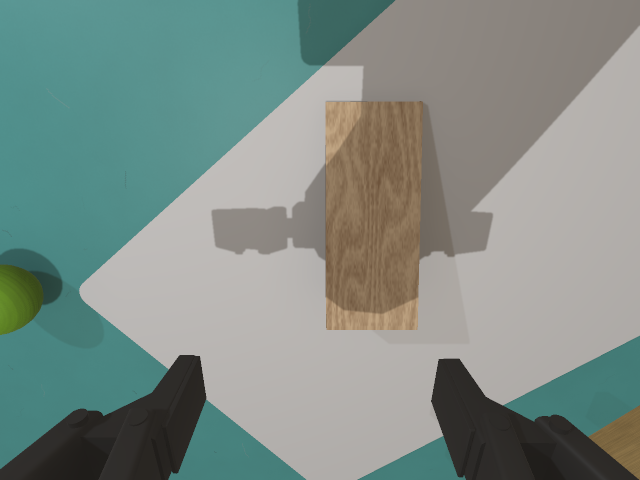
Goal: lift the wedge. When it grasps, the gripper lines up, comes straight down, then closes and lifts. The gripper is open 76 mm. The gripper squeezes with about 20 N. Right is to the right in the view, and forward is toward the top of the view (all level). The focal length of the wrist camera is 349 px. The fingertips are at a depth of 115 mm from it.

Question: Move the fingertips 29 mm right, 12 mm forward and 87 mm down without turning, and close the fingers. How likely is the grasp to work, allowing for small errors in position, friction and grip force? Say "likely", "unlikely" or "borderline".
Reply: likely

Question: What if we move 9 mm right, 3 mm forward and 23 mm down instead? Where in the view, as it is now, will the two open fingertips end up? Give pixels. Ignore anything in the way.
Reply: (243, 326) and (439, 328)

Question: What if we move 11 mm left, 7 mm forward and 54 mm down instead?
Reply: (214, 279) and (378, 281)

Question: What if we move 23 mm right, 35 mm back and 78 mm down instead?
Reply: (294, 322) and (427, 324)
